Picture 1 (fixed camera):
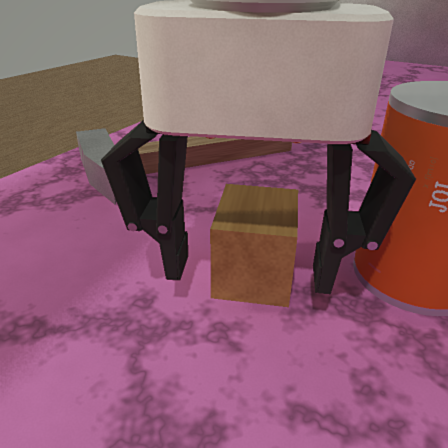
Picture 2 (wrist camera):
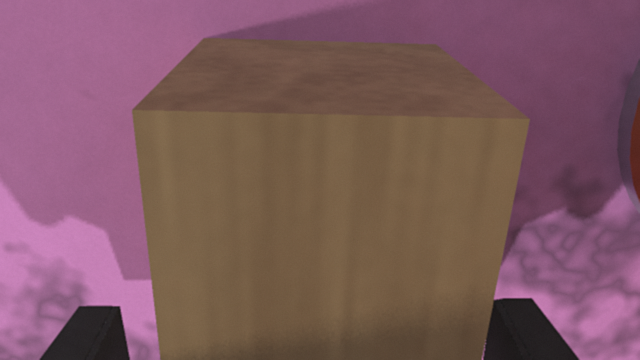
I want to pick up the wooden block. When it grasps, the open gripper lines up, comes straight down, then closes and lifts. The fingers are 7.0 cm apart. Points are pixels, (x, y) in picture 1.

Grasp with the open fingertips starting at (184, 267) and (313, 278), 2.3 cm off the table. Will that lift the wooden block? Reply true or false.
true
